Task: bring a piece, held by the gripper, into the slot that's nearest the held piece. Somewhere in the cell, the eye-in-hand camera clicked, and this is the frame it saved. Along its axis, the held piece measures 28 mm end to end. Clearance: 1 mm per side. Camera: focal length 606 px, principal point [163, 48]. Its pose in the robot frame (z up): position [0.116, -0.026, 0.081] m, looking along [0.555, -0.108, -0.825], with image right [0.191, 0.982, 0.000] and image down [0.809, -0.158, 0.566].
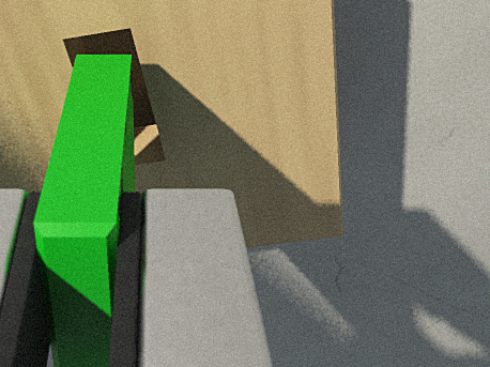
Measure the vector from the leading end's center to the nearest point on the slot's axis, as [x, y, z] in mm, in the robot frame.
[0.1, 1.0, 0.0]
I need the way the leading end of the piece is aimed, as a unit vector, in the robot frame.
[0.10, -0.02, -0.99]
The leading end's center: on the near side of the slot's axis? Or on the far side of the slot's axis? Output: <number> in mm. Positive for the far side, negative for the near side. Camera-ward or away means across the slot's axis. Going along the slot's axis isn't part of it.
0
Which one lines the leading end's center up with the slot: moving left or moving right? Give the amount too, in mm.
1 mm right
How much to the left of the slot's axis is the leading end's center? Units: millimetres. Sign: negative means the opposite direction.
+1
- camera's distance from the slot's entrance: 7.8 cm
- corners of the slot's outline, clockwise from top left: [62, 39], [130, 27], [165, 160], [107, 168]
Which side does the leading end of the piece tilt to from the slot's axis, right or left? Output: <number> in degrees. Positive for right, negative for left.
+1
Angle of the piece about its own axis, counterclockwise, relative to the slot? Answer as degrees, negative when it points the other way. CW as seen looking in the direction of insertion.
-11
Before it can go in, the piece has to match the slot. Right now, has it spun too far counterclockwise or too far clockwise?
clockwise
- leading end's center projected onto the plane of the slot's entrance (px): [110, 105]
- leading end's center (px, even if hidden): [108, 122]
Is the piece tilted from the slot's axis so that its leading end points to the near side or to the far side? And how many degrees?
6° to the far side
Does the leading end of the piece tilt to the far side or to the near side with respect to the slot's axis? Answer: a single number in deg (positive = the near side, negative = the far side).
-6
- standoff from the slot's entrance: 3 mm
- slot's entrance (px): [117, 104]
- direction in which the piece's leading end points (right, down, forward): [0.00, -0.48, 0.88]
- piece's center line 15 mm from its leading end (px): [96, 208]
